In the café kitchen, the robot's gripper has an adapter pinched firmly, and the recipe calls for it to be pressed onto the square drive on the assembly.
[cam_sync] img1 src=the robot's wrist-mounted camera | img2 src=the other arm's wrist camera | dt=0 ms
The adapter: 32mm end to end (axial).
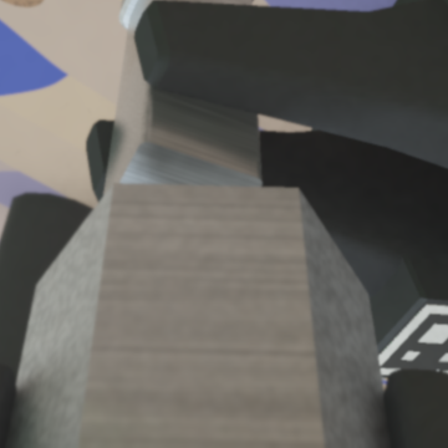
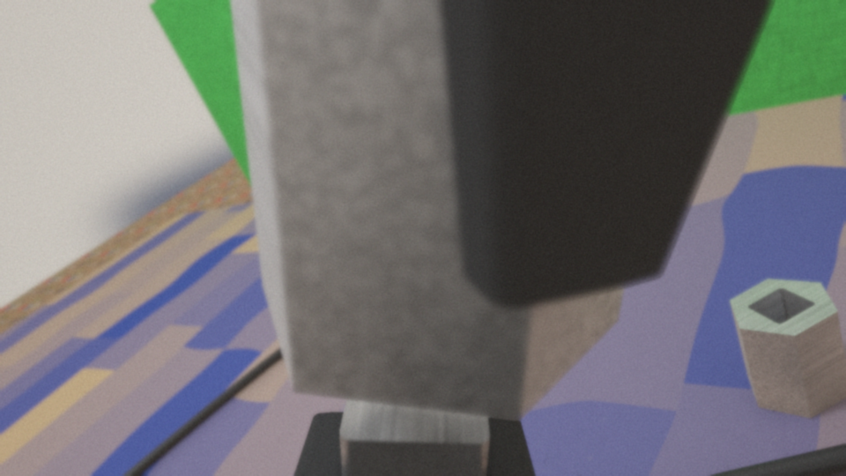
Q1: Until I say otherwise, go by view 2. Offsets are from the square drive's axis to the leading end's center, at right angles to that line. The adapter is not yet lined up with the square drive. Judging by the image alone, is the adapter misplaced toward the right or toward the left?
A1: Toward the right

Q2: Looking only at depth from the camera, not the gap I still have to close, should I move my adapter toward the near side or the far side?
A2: Toward the far side.

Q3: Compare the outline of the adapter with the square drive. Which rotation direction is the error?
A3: Counterclockwise

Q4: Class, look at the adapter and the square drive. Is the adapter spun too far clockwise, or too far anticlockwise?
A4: anticlockwise

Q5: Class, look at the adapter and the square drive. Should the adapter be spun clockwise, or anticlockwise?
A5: clockwise
